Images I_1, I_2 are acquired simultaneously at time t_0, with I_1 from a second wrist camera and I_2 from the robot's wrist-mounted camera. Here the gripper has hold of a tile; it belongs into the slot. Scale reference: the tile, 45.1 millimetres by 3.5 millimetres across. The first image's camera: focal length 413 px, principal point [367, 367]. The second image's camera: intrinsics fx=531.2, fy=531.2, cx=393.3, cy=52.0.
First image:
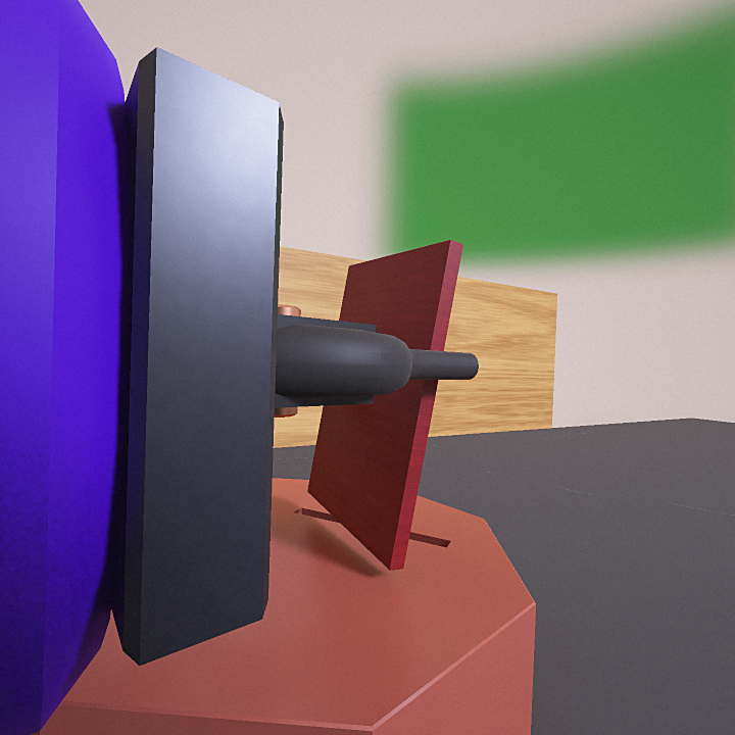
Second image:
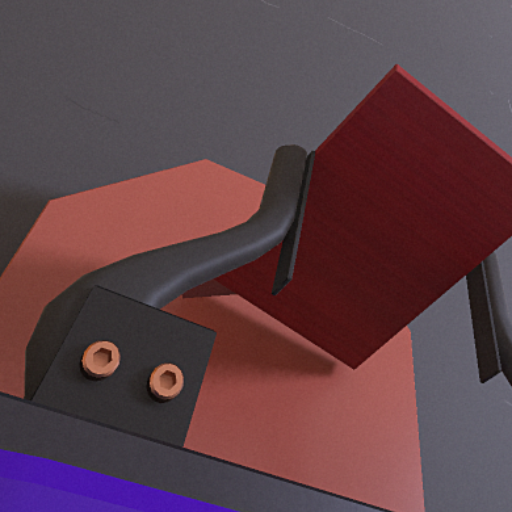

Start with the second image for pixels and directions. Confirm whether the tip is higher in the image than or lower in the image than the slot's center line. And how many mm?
9 mm lower
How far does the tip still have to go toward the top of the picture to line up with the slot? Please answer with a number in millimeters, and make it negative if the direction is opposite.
9
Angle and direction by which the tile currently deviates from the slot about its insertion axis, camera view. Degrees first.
34° clockwise
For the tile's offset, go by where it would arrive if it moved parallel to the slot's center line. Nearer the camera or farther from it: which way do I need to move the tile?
Farther from it.
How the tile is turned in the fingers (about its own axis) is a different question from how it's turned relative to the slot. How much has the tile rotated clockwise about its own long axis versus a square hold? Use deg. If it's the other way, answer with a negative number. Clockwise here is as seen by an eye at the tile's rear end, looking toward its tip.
8
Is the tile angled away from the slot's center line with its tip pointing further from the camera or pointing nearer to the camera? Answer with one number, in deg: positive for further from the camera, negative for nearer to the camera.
-8
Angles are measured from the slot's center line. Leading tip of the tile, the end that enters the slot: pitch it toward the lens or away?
Away
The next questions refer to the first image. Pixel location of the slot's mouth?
[366, 525]
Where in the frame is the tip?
[346, 523]
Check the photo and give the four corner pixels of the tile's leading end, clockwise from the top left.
[307, 492], [317, 492], [403, 569], [389, 571]
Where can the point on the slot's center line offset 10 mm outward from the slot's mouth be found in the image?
[367, 489]
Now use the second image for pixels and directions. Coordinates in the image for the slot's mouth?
[268, 283]
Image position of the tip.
[283, 318]
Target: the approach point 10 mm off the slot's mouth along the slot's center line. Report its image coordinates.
[287, 263]
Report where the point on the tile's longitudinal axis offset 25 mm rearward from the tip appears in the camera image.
[347, 257]
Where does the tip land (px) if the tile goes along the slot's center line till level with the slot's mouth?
[275, 325]
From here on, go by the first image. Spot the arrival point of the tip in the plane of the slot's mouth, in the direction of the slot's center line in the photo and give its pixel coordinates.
[346, 539]
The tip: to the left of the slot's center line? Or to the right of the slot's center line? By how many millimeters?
5 mm left
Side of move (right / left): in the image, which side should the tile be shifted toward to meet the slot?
Right
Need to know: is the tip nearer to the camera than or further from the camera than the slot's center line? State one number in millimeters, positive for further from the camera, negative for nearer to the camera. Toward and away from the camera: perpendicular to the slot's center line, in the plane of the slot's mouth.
-9
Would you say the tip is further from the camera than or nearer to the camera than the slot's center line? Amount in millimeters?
9 mm nearer
